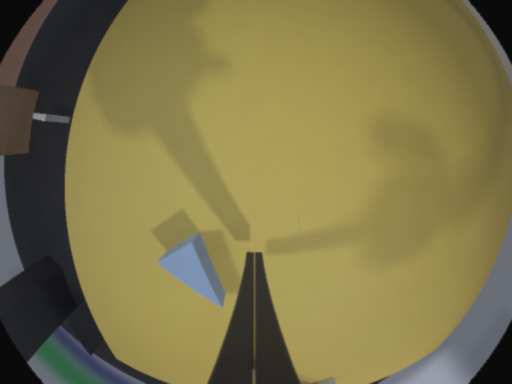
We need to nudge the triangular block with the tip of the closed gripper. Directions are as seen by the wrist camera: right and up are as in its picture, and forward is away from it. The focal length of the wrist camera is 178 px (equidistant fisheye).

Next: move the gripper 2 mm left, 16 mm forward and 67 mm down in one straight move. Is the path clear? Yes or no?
Yes

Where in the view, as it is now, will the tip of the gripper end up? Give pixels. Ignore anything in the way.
[252, 322]

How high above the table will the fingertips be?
9 mm

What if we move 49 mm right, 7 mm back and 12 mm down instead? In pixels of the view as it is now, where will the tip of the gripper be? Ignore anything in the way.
[333, 275]

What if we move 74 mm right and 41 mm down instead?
[353, 299]
